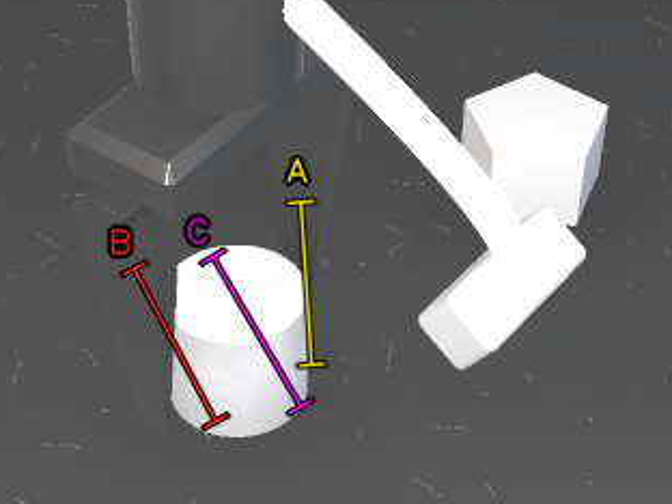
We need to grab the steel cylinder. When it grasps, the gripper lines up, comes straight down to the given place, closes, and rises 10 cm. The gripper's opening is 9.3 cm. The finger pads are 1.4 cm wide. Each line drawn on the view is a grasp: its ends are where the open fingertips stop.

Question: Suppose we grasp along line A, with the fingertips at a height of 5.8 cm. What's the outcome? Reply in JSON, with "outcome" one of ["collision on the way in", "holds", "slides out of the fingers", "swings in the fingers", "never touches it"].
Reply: {"outcome": "never touches it"}
